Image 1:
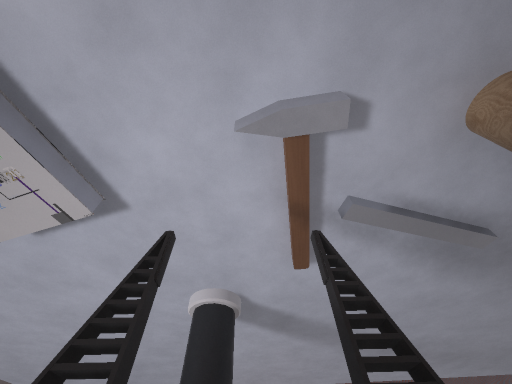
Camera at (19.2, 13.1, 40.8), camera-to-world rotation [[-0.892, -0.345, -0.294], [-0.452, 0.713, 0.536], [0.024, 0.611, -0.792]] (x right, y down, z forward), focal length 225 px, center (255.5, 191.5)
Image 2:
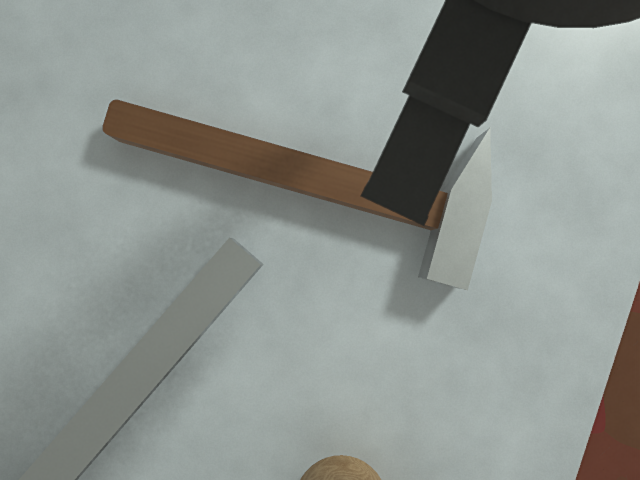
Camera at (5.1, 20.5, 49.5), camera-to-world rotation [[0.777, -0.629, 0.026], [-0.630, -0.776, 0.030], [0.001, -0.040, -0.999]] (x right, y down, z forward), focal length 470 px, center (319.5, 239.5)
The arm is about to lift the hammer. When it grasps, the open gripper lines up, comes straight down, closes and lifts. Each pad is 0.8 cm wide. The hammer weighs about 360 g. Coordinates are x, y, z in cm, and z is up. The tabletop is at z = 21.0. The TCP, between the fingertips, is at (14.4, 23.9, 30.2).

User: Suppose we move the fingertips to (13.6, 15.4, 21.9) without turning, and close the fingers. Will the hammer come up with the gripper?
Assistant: No

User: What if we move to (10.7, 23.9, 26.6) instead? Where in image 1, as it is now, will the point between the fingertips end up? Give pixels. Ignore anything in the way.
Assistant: (282, 214)

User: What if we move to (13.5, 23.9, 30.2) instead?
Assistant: (255, 237)

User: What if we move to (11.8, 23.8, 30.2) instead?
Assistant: (277, 243)

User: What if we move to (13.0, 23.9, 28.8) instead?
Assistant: (260, 225)
